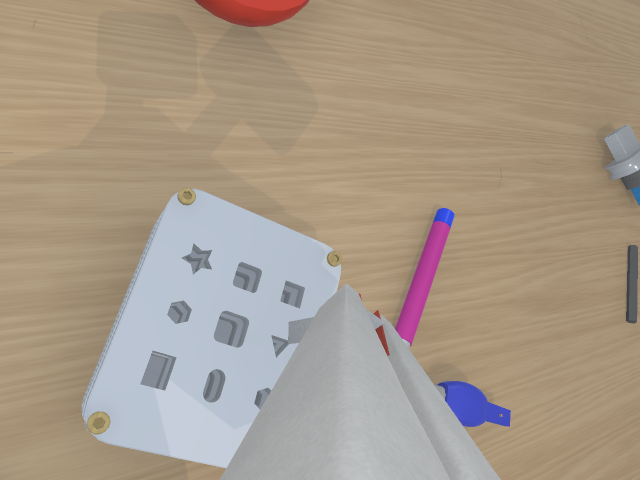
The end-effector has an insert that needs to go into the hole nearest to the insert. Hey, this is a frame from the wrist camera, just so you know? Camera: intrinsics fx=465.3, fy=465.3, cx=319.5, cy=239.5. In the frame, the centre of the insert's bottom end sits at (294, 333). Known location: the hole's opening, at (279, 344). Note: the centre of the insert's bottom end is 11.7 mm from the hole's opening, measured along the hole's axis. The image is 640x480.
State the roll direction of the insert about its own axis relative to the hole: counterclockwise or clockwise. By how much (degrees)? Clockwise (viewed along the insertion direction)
Clockwise, 14.3°
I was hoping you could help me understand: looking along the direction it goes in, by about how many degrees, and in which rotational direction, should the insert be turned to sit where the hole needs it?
14.3° counterclockwise
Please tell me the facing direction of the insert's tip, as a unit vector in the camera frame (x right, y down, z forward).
[-0.47, 0.23, 0.85]
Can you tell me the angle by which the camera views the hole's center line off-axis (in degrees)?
23.5°
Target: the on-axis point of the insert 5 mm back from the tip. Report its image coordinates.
(299, 332)
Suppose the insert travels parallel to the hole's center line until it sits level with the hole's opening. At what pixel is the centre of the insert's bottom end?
(281, 335)
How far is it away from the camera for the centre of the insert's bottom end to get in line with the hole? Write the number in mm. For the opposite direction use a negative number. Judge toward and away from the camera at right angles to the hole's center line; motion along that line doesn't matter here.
-1.4
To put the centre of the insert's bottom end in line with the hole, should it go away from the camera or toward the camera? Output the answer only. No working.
Toward
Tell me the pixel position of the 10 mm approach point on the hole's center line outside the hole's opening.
(290, 343)
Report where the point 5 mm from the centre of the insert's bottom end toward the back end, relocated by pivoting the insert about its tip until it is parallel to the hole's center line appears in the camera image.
(299, 332)
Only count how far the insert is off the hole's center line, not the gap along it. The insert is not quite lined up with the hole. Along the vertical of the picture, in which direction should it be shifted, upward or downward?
Downward
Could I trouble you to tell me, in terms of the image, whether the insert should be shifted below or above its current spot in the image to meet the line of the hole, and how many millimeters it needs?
Below, 3.5 mm
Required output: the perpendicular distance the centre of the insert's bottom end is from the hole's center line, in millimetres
3.8 mm
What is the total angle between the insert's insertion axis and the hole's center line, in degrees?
0.9°
